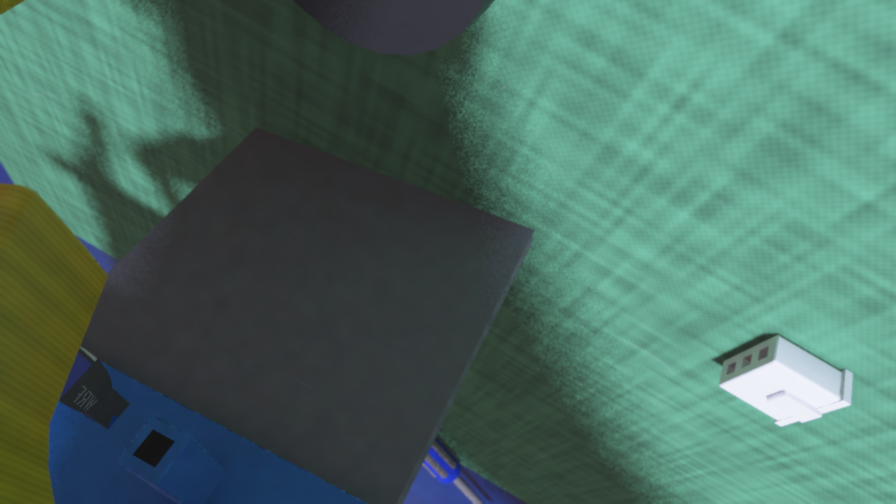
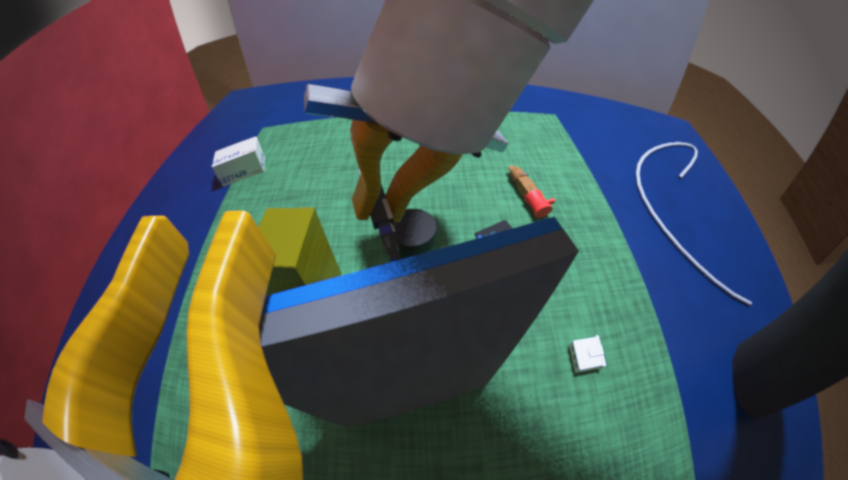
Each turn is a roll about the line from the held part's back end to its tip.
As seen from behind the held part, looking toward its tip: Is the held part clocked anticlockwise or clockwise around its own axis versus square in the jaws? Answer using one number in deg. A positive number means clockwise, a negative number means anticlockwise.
+26
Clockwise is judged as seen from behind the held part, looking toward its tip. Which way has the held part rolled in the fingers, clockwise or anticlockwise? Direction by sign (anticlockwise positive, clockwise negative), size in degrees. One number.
-26
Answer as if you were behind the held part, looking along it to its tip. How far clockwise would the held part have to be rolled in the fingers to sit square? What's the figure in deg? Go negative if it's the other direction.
-26
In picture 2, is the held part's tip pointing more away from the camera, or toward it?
Toward
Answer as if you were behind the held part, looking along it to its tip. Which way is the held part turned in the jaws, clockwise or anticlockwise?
Clockwise
